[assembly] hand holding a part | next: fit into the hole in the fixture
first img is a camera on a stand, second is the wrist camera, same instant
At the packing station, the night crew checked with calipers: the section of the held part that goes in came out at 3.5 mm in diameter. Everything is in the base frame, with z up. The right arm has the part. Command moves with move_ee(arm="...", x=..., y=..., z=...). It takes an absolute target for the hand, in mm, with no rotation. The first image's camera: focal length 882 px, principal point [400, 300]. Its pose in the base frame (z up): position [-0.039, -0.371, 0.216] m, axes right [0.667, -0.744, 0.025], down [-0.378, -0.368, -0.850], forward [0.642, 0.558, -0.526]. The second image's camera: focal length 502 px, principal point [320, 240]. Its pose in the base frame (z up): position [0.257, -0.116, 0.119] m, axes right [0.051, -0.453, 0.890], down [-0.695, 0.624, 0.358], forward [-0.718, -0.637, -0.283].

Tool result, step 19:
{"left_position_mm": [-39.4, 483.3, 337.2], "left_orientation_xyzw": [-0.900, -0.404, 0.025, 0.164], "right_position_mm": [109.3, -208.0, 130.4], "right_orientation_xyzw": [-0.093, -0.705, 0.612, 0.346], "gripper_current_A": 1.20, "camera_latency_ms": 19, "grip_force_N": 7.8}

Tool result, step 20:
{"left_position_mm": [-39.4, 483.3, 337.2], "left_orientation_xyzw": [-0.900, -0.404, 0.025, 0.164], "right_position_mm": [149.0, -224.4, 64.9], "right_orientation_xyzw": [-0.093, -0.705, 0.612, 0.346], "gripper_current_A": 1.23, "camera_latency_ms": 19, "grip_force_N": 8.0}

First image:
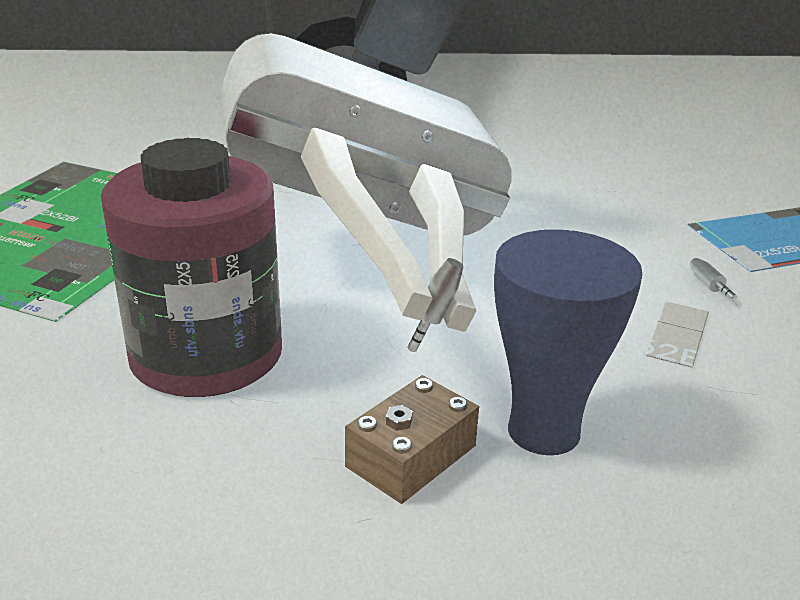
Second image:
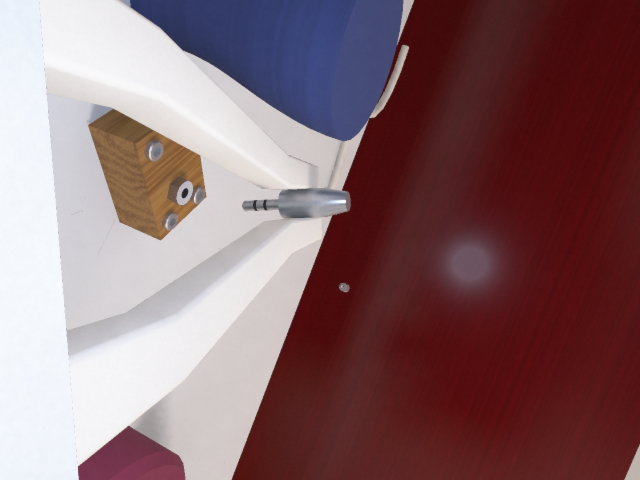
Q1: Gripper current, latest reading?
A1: 1.23 A
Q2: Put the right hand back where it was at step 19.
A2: move_ee(arm="right", x=109.3, y=-208.0, z=130.4)
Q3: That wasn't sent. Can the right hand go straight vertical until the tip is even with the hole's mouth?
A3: move_ee(arm="right", x=149.0, y=-224.4, z=40.5)
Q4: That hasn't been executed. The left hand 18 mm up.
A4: move_ee(arm="left", x=-39.4, y=483.3, z=355.2)
